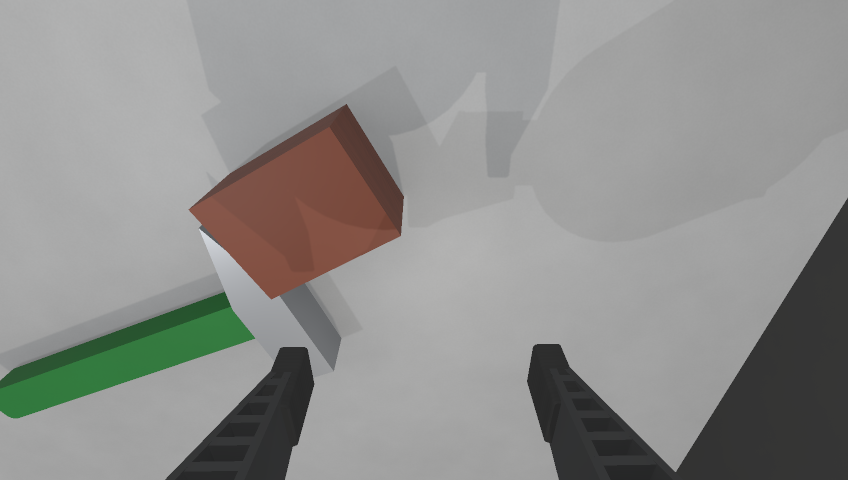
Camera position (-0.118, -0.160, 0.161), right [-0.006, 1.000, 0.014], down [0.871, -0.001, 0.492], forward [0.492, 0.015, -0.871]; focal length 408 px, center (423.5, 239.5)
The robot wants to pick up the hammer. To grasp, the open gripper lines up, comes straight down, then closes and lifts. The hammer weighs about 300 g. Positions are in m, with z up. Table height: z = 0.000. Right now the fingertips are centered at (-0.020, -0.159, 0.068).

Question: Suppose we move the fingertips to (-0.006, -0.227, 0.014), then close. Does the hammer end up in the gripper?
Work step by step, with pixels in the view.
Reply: Open fingertips: (190, 295) and (346, 293)
Their height above the table: 0.014 m
Way in: clear.
The fingers overlap it by 0.009 m from their tips.
Width at the pads: 0.027 m
Once gripped, the pads press on it about 15° from head-on.
Weight: about 300 g
Center of mass: (263, 314), 0.013 m horizontally from the middle of where it's gripped
The pads can hold that.
Answer: Yes
